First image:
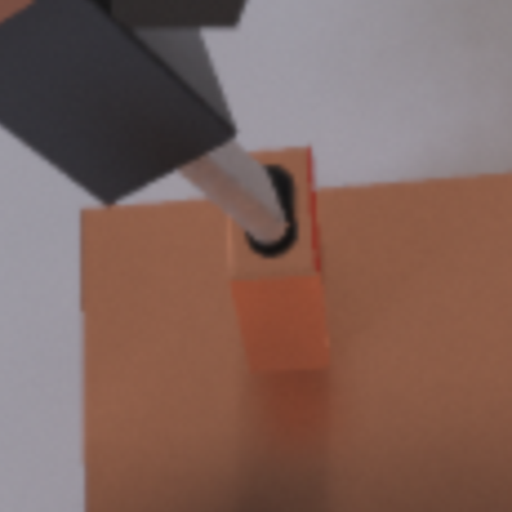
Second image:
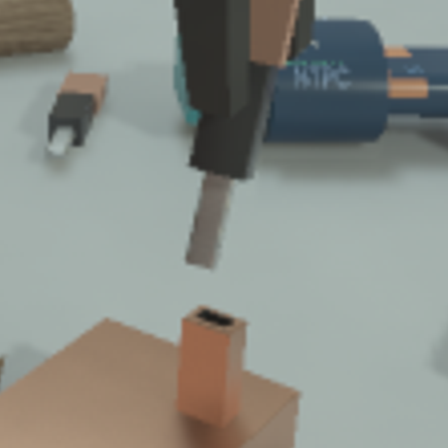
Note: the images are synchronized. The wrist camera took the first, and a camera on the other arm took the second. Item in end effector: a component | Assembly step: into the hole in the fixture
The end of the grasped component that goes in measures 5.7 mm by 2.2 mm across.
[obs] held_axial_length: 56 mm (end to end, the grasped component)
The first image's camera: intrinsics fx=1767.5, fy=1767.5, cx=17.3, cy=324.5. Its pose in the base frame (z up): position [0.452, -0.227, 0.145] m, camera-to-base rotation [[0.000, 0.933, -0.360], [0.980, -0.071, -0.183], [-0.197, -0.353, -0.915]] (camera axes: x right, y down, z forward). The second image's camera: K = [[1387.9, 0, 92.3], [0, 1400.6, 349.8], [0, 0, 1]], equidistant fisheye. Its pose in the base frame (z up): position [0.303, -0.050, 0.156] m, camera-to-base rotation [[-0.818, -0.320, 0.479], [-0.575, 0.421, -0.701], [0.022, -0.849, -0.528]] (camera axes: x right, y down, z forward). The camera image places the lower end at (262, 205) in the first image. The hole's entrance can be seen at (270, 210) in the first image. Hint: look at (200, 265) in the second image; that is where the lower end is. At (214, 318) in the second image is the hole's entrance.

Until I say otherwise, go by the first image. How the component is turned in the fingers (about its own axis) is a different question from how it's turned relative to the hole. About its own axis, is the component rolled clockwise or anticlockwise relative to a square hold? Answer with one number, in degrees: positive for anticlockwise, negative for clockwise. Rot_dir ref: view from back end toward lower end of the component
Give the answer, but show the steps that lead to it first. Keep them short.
Across its lower end, its midline runs from (247, 213) to (277, 197)
Square in the fingers, that would run from (246, 208) to (278, 201)
So it's rolled about 16° anticlockwise
So: +16
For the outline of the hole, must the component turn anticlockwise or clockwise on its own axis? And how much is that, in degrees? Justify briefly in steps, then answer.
Across its lower end, its midline runs from (247, 213) to (277, 197)
Matched to the hole, that would run from (246, 209) to (278, 201)
So it's rolled about 16° anticlockwise
So: 16° clockwise
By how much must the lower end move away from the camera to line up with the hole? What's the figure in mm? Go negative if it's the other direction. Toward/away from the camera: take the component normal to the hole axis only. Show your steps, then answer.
The first image: lower end at (262, 205), hole at (270, 210)
The second image: lower end at (200, 265), hole at (214, 318)
Let g be the gap along the axis, d the offset away from the first image's camera, and s the offset to the right in the first image
s ≈ -0.5 mm
In the first image it looks 0.4 mm out along the axis: 0.42 g + 0.91 d = 0.4
In the second image it looks 8.7 mm out along the axis: 0.86 g - 0.2 d - 0.46 s = 8.7
Solving: g = 9.0 mm, d = -3.7 mm
So: +3.7
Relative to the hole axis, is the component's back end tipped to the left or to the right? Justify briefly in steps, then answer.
Lower end at (262, 205)
20 mm back along its center line: (113, 71)
If it were straight, that would be at (235, 46)
The difference has a component of 125.2 px to the left
At about 19.05 px/mm, that's 125.2 / 19.05 = 6.6 mm
Its back end leans asin(6.6 / 20) = 19° that way, so its lower end points to the right
So: Left
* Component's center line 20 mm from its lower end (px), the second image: (226, 150)
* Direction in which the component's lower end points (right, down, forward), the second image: [-0.20, 0.94, 0.26]
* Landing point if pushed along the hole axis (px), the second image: (196, 311)
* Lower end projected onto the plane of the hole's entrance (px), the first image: (271, 260)
